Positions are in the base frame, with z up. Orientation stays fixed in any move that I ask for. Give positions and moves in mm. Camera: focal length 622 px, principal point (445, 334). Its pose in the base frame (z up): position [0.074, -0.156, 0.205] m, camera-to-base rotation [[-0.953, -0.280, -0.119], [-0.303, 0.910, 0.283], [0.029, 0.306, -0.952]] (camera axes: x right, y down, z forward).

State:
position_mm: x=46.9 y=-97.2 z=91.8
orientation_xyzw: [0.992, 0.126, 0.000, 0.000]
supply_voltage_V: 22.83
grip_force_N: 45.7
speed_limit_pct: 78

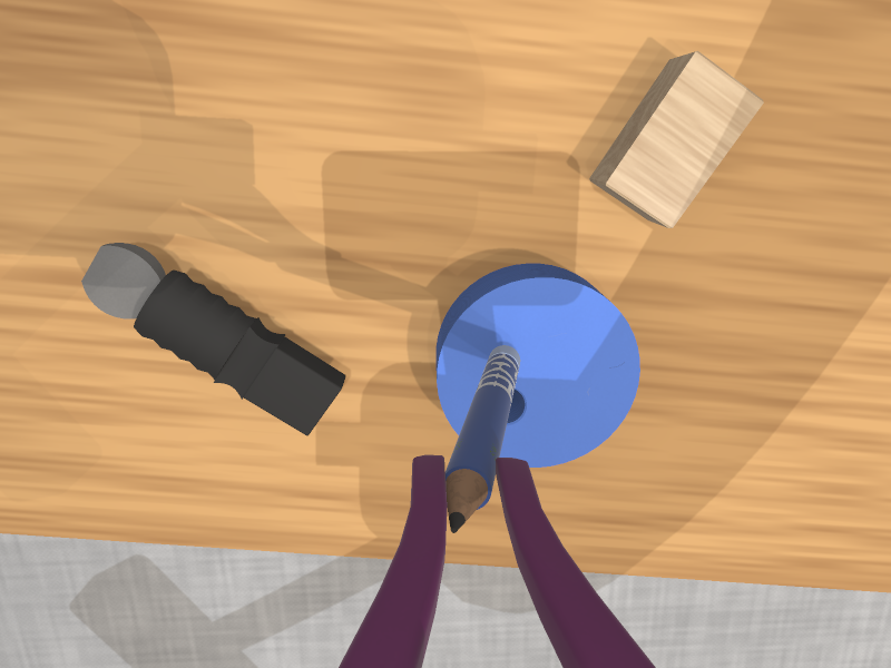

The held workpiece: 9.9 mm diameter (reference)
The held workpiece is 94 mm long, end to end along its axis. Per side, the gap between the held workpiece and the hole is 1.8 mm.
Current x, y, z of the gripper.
x=46.9 y=-97.2 z=91.8
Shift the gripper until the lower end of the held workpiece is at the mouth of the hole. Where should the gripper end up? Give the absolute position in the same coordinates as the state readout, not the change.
x=39.2 y=-78.8 z=83.6
